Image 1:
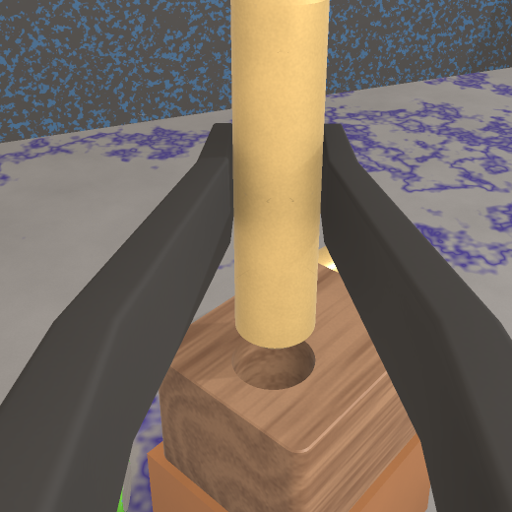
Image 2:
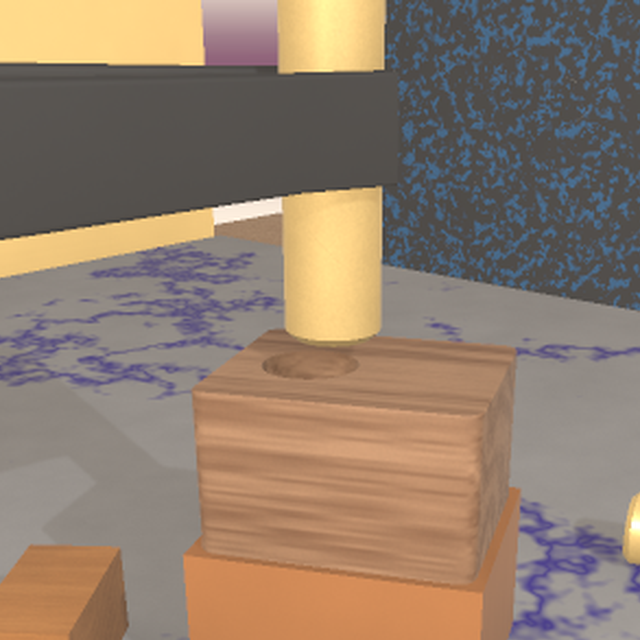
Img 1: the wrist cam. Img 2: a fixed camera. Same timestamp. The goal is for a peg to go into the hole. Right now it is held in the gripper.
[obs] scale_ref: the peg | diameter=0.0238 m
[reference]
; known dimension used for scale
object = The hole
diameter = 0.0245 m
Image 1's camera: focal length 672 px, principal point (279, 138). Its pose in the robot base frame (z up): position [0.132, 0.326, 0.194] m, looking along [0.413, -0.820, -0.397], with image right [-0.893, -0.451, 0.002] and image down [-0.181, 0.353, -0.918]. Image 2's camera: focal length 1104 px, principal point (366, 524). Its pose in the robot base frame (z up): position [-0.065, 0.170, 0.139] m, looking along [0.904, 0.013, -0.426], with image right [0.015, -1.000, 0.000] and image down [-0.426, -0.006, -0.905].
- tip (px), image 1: (275, 326)
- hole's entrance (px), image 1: (273, 358)
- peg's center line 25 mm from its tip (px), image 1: (276, 254)
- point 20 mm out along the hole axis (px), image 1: (273, 302)
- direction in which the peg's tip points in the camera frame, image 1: [-0.01, 0.92, 0.39]
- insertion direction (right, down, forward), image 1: [0.00, 0.92, 0.40]
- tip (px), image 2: (333, 335)
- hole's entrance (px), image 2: (310, 364)
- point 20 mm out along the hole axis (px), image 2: (308, 285)
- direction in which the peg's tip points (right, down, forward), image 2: [-0.01, 0.90, 0.43]
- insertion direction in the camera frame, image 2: [0.00, 0.90, 0.43]
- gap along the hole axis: 6.9 mm
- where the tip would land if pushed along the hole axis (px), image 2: (333, 361)
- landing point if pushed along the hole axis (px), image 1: (275, 344)

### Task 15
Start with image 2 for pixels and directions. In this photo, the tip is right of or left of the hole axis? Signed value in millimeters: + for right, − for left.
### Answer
+5.8

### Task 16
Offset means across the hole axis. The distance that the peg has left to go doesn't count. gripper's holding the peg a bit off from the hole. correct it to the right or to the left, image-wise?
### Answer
to the left

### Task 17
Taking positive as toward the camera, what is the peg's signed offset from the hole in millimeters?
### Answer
-2.1 mm

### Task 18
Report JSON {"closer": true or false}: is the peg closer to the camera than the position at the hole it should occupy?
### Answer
{"closer": false}

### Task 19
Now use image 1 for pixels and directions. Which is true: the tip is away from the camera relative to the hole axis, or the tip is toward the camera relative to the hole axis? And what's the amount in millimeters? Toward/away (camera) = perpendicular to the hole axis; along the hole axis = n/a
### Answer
away, 6.1 mm

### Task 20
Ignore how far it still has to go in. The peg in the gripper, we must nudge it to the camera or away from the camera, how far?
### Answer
To the camera, 6.1 mm.
